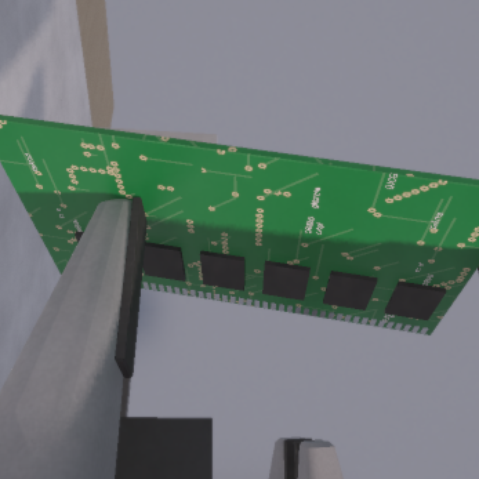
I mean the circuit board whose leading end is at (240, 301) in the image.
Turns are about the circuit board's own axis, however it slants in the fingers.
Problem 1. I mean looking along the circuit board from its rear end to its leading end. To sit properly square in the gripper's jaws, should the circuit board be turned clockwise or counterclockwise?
counterclockwise

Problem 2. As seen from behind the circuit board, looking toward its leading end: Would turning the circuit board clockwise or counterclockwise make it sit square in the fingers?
counterclockwise

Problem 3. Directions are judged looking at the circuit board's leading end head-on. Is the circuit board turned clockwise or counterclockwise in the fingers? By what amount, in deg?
counterclockwise, 11°

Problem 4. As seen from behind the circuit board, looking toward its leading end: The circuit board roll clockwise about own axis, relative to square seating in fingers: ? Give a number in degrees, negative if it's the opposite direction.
11
